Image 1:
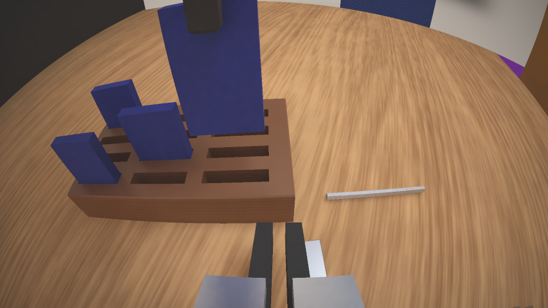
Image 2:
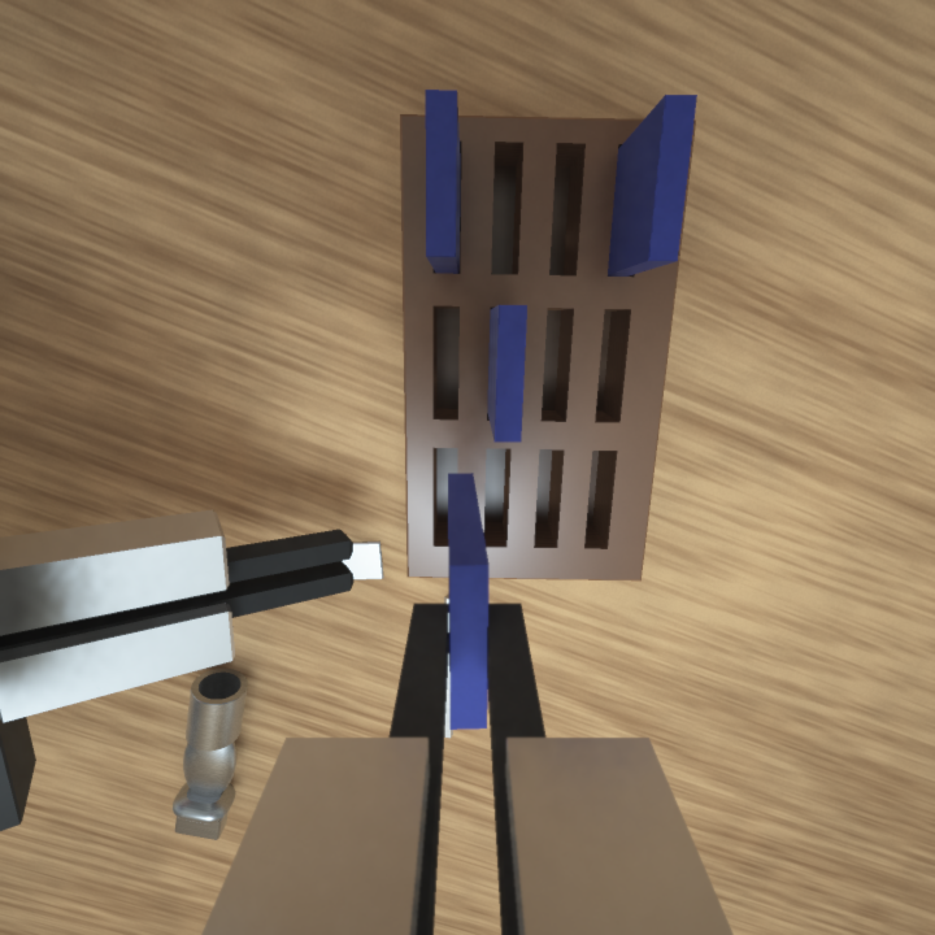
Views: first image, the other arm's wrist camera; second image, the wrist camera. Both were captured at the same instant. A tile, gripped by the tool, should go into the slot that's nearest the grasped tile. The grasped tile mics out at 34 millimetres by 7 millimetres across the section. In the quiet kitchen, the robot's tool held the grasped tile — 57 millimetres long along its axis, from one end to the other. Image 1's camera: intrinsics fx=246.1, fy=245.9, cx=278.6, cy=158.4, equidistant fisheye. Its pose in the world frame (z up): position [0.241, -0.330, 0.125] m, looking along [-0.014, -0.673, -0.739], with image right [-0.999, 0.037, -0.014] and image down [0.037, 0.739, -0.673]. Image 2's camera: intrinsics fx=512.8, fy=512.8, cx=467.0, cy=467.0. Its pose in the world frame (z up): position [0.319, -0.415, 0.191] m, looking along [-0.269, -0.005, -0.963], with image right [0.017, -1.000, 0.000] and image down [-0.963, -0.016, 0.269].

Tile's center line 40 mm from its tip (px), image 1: (212, 44)
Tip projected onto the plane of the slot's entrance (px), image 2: (461, 498)
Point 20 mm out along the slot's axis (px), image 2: (442, 520)
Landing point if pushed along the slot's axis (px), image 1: (235, 168)
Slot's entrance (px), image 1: (234, 176)
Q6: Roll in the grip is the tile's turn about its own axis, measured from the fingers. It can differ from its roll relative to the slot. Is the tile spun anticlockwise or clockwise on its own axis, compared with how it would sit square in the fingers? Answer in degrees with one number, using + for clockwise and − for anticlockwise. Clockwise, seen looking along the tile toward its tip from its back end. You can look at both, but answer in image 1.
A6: 0
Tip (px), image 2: (460, 529)
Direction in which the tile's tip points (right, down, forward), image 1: [0.02, 0.70, 0.71]
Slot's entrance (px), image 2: (445, 498)
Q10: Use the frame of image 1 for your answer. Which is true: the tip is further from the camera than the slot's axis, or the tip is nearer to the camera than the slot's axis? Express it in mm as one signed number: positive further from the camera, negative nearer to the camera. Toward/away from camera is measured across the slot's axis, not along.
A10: 5.4
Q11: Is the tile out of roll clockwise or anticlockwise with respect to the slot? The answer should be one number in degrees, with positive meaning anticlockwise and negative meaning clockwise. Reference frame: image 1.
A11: 1
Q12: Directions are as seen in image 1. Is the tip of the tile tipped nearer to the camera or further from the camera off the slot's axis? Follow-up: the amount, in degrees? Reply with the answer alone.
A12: Nearer, 2°
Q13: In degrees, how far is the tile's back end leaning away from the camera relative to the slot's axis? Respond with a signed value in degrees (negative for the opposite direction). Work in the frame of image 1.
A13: 2
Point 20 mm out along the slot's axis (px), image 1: (228, 149)
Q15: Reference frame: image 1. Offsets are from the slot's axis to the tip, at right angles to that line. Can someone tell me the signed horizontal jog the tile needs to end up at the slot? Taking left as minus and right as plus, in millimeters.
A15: -1.4 mm
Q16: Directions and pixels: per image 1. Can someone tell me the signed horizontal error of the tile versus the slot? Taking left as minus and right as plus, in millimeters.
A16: +1.4 mm
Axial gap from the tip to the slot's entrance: 27.1 mm
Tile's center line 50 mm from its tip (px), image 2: (467, 629)
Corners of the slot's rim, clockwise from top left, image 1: (203, 171), (268, 169), (269, 181), (201, 183)
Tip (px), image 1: (227, 129)
